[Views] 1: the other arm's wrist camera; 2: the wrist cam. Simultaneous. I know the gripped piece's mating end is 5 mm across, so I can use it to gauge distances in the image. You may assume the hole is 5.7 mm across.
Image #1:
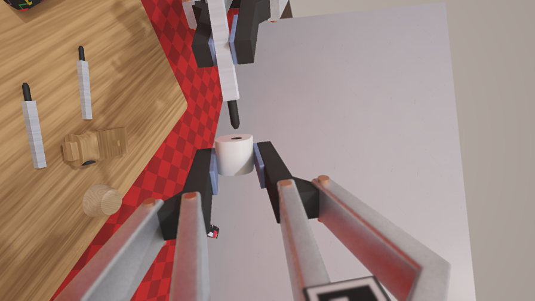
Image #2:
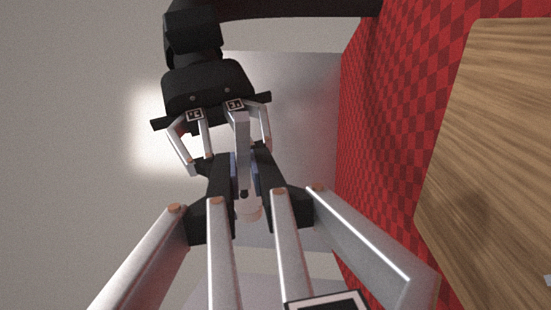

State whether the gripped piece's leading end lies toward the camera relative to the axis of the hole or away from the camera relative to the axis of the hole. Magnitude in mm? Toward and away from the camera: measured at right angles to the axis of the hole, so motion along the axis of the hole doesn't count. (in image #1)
Away, 3.3 mm
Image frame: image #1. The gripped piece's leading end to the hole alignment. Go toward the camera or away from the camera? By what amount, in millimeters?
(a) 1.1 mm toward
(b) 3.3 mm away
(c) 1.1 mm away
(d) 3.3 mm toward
d
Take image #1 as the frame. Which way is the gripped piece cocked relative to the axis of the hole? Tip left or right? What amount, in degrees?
Right, 4°
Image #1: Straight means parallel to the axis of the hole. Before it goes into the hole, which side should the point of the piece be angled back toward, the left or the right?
It should be angled back toward the left.
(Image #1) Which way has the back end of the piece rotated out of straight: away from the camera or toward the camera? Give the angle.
Toward the camera, 3°
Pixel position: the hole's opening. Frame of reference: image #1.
[236, 138]
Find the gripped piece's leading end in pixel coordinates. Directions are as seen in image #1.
[236, 128]
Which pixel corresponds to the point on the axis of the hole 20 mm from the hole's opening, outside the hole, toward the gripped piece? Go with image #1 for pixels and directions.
[233, 101]
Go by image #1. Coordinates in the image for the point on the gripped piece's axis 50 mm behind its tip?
[221, 33]
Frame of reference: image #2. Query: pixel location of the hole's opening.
[244, 194]
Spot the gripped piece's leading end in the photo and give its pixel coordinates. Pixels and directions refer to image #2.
[244, 196]
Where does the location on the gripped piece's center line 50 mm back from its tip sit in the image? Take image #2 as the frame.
[242, 153]
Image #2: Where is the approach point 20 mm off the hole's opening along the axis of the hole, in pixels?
[241, 182]
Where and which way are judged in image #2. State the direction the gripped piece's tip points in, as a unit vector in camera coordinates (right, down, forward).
[-0.06, 0.59, 0.80]
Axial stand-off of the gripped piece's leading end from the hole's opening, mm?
4.9 mm
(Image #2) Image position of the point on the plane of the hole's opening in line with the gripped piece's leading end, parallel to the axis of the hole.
[245, 199]
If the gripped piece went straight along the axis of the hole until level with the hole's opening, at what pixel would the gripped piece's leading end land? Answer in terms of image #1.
[236, 137]
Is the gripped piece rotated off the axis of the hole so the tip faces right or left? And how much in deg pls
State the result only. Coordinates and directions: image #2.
Left, 4°
